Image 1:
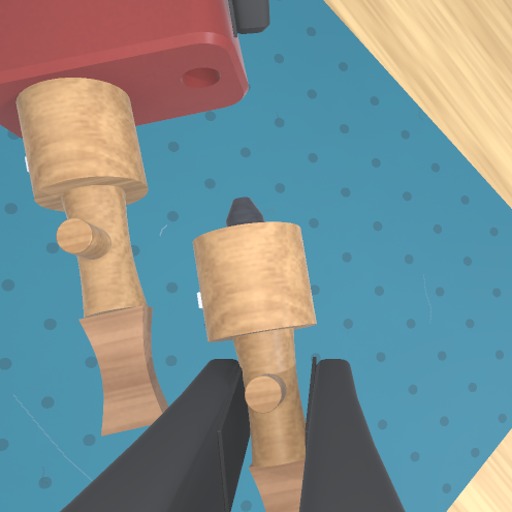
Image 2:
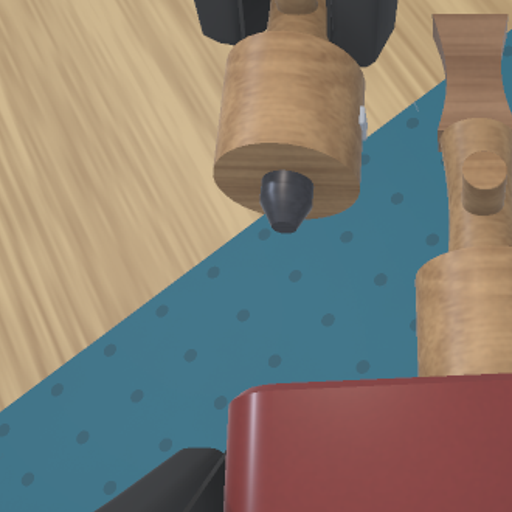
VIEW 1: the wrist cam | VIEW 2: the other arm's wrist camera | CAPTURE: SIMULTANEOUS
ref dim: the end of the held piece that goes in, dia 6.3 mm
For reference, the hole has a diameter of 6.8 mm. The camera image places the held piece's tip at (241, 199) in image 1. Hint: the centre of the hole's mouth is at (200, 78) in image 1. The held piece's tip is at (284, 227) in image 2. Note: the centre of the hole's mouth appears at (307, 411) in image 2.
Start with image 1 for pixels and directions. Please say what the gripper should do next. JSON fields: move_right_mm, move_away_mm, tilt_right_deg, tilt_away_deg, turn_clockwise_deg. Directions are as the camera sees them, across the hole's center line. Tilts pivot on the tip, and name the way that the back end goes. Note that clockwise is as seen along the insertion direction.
{"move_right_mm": -2.4, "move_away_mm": 2.6, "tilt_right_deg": 3, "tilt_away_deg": 0, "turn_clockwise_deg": 0}
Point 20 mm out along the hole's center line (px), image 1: (224, 189)
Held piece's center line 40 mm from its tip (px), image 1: (280, 440)
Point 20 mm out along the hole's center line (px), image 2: (309, 257)
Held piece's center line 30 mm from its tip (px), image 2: (300, 32)
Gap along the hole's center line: 23.0 mm
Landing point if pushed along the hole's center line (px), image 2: (279, 406)
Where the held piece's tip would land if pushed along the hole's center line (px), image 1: (213, 68)
